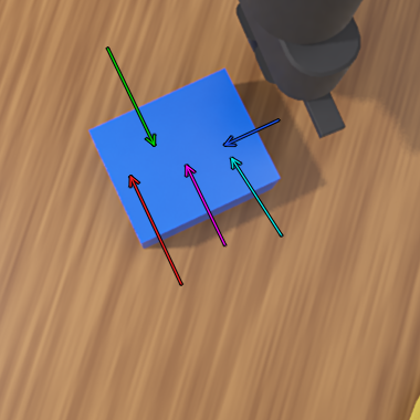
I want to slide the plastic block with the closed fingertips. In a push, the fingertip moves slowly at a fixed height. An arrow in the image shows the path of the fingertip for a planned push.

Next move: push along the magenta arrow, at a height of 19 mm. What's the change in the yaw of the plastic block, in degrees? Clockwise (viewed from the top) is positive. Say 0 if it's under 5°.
0
